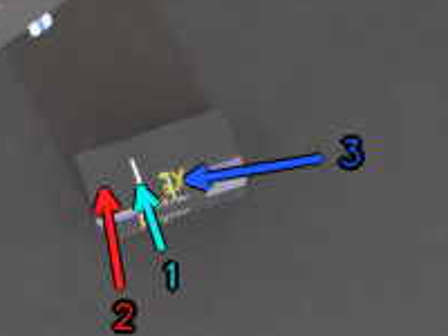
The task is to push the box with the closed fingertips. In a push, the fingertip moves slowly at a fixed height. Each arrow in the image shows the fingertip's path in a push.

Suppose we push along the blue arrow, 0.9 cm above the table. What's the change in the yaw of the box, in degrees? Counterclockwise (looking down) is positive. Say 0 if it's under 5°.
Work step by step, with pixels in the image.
The push goes from (319, 158) to (187, 180).
In the image, it goes mostly left.
The center of mass is at (162, 176). Projected to the push's height, it's at (163, 183).
The push's line passes through the center of mass.
Pushing left, through the center of mass, slides it with almost no turn.
Answer: 0
